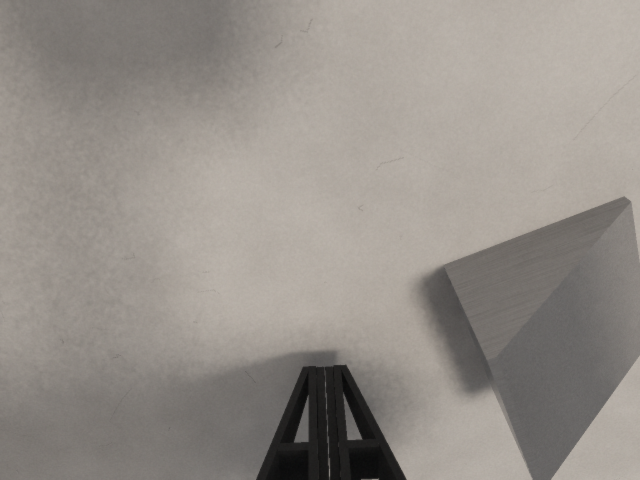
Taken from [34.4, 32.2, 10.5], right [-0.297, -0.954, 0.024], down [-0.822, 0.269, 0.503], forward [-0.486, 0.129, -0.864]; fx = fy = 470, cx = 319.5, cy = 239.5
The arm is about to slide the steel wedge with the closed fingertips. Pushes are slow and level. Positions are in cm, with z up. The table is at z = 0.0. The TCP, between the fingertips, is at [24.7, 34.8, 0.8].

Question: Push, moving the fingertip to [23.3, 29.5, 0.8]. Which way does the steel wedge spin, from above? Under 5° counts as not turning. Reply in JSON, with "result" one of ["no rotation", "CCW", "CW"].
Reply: {"result": "CCW"}

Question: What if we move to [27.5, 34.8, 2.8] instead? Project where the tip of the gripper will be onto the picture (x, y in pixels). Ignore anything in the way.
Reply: [291, 358]
